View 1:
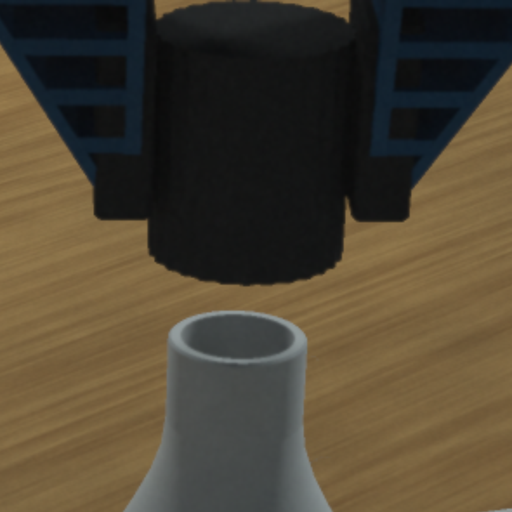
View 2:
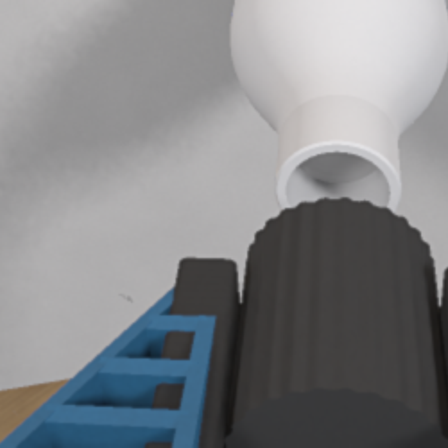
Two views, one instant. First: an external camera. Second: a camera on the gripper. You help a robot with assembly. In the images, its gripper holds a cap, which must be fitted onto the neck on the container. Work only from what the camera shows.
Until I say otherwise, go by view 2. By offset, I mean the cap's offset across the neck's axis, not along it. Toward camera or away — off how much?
2.0 mm away from the camera.
